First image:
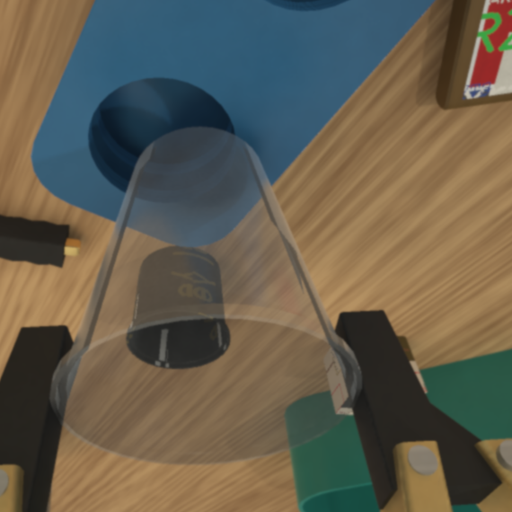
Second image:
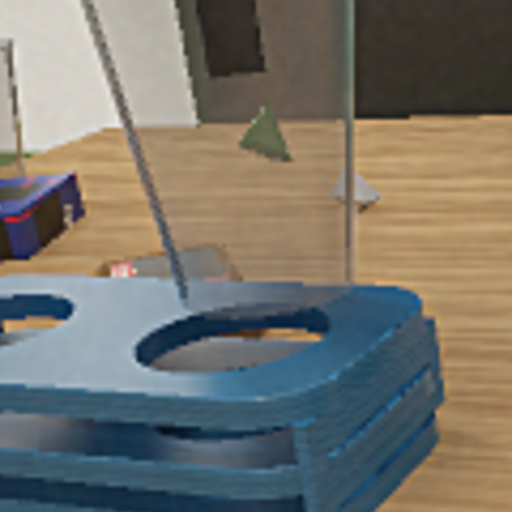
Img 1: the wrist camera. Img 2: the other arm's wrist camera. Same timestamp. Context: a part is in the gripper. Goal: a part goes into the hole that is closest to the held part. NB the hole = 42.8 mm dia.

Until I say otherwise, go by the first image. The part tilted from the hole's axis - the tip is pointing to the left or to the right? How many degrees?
left, 1°
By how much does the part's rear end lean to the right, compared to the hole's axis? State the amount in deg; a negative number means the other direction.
1
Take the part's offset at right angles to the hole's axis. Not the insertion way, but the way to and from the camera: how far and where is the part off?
8 mm too far from the camera
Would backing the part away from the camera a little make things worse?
Yes
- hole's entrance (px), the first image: (163, 146)
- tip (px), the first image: (199, 183)
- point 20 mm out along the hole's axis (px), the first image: (159, 189)
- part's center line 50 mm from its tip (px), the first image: (204, 324)
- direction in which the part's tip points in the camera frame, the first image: [-0.05, -0.68, 0.73]
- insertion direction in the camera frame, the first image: [-0.04, -0.68, 0.73]
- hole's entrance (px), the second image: (233, 336)
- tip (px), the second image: (269, 290)
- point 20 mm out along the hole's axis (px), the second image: (216, 246)
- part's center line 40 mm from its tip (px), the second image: (239, 108)
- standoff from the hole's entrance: 6 mm
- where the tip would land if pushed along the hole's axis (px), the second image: (274, 315)
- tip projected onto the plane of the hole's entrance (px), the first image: (198, 171)
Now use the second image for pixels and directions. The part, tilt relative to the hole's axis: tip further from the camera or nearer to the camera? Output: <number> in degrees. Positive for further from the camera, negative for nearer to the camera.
-1
